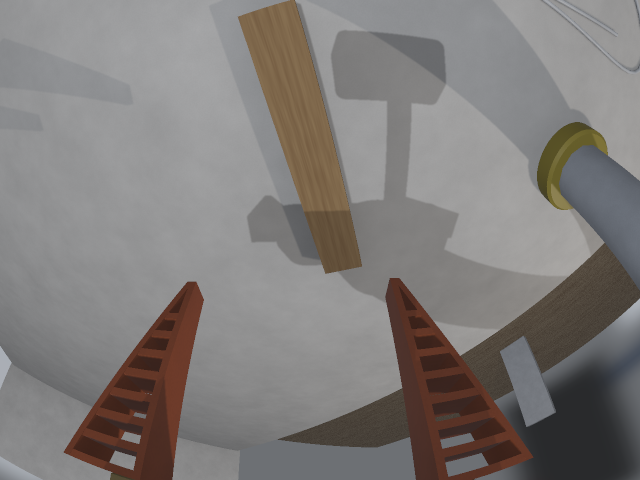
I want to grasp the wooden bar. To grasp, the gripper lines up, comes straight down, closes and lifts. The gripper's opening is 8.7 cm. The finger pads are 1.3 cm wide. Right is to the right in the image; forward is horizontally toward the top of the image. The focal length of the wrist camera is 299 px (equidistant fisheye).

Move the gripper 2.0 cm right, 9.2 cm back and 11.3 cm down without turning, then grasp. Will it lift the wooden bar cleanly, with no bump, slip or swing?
Yes.

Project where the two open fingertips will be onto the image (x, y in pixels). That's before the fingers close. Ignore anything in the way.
(276, 263) and (369, 260)

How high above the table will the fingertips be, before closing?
0.8 cm

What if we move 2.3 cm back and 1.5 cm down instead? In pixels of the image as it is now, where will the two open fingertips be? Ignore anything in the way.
(218, 297) and (375, 294)

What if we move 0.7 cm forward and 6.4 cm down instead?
(224, 202) and (367, 199)
